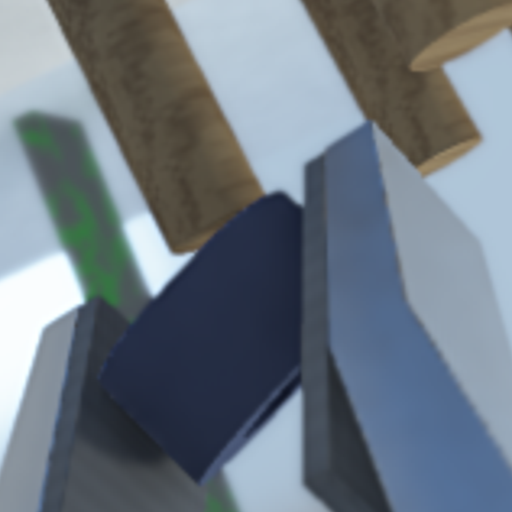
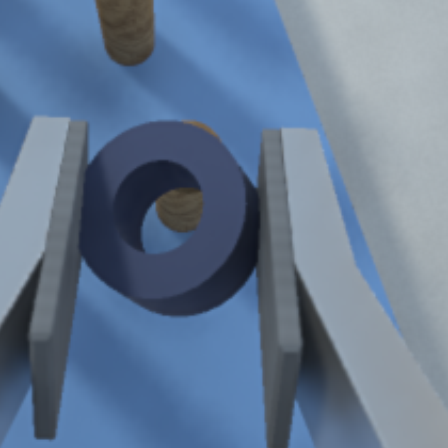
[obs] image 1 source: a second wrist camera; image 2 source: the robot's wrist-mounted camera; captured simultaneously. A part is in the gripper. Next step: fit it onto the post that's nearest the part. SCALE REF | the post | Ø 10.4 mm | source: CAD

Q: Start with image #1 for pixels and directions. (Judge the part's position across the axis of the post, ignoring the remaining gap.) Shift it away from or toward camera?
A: Away

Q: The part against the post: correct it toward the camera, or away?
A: away

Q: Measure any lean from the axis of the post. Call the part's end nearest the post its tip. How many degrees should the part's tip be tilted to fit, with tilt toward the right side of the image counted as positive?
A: 19°
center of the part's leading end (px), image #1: (192, 285)
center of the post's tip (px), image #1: (221, 229)
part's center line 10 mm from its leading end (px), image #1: (277, 368)
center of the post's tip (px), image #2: (188, 156)
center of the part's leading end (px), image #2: (183, 230)
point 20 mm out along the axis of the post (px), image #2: (192, 128)
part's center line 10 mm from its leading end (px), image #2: (161, 209)
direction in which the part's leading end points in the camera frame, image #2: [0.28, 0.47, 0.84]
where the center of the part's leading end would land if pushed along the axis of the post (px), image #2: (182, 234)
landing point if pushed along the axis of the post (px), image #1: (167, 233)

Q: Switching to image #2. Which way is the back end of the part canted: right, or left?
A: It's canted left.

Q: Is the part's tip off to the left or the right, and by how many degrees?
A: The right, 17°
